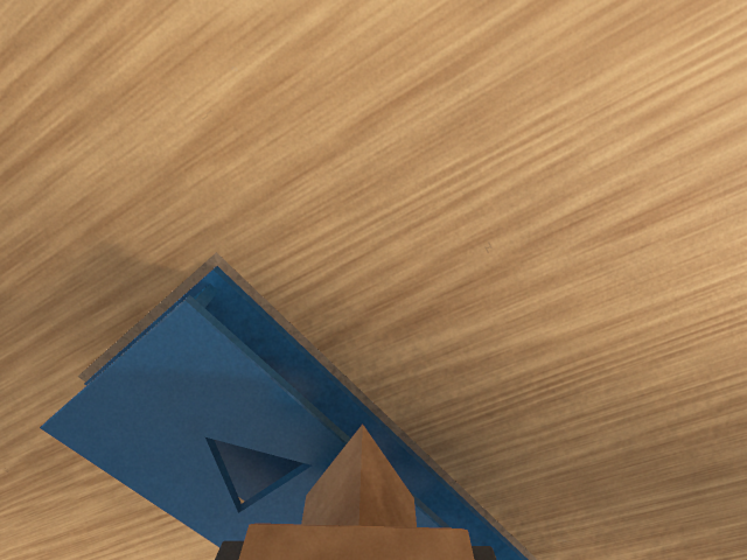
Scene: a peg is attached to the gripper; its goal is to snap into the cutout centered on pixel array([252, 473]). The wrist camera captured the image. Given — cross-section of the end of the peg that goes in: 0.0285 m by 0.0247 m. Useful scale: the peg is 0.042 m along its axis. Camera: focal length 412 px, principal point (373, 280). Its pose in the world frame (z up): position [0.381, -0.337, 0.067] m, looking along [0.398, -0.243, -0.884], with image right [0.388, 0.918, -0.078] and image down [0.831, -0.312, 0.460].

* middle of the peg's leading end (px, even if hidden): (361, 470)
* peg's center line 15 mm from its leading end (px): (359, 524)
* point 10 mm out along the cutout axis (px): (241, 506)
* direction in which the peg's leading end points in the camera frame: [0.00, -0.40, 0.92]
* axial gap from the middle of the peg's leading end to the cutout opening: 2.7 mm
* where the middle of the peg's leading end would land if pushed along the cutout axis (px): (361, 461)

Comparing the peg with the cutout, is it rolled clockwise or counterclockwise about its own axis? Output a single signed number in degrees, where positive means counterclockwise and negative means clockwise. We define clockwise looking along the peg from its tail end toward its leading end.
-42

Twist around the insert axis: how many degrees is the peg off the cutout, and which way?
42°, clockwise

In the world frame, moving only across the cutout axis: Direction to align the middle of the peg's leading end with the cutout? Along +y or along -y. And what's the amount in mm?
28.6 mm -y

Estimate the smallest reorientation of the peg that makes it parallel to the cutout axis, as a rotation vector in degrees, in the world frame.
[0, 0, 0]

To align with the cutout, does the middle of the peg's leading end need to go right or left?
left

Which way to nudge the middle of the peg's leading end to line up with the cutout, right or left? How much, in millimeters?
28.1 mm left

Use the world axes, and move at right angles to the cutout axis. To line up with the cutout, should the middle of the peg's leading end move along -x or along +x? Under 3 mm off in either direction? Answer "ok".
-x

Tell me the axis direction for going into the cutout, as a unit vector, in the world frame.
[0.03, -0.10, -0.99]

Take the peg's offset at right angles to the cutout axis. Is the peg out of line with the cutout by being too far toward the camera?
Yes

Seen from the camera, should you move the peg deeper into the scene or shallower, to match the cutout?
Deeper
